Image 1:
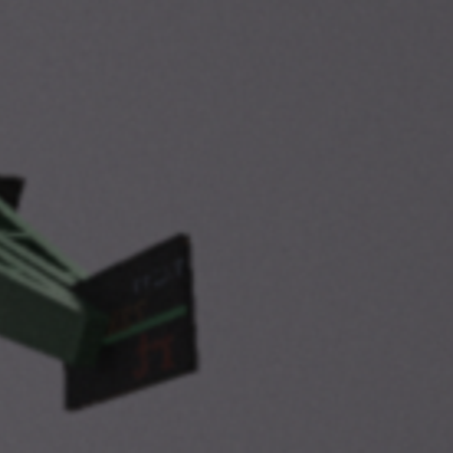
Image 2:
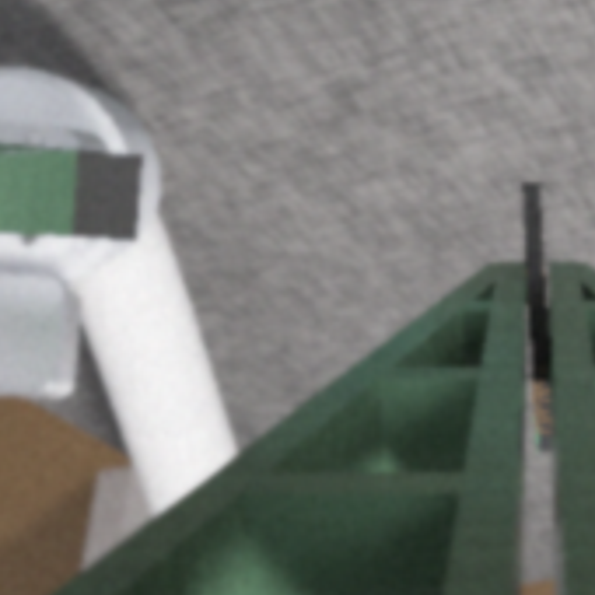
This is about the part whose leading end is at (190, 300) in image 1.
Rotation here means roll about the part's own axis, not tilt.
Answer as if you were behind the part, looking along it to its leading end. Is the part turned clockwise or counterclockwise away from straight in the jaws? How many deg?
2.6 deg counterclockwise

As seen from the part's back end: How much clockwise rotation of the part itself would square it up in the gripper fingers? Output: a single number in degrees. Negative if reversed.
2.6

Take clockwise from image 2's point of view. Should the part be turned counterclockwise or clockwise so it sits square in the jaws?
Clockwise
